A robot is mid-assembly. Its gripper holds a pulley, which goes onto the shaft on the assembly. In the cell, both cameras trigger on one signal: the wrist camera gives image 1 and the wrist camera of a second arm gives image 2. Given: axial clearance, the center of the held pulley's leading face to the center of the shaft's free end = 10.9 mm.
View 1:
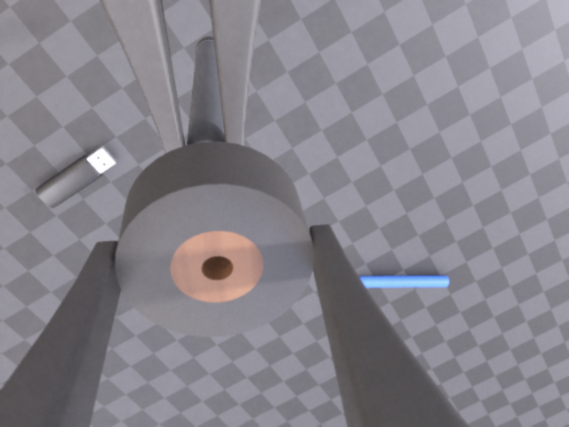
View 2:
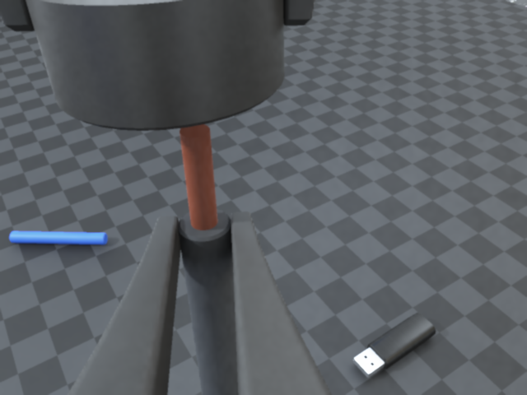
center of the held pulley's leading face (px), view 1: (214, 217)
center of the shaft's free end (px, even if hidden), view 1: (205, 203)
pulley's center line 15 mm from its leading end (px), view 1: (217, 260)
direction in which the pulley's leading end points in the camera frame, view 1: [-0.14, -0.56, 0.81]
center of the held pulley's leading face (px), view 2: (173, 82)
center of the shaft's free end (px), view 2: (194, 130)
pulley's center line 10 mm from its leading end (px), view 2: (164, 24)
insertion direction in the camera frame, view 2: [0.01, 0.81, 0.58]
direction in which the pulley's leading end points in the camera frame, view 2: [0.04, 0.83, 0.56]
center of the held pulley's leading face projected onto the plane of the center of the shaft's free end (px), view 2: (180, 137)
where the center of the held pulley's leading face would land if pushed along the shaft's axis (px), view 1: (214, 193)
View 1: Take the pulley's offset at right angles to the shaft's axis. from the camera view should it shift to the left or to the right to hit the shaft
to the left
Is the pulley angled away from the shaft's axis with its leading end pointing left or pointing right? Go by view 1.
left
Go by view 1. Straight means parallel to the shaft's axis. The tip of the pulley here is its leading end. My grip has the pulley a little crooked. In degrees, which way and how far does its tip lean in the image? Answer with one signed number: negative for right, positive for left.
2°
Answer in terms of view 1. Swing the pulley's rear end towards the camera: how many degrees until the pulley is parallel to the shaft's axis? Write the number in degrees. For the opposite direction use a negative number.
1
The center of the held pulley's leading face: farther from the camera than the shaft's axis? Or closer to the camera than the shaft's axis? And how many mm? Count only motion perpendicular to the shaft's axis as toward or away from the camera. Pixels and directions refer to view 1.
closer, 3.0 mm
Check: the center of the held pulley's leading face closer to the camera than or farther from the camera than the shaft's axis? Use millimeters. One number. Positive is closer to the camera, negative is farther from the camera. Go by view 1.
3.0
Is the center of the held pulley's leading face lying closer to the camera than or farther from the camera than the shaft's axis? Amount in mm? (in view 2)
closer, 2.4 mm
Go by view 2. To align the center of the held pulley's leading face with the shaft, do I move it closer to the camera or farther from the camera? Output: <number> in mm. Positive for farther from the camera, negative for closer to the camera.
2.4
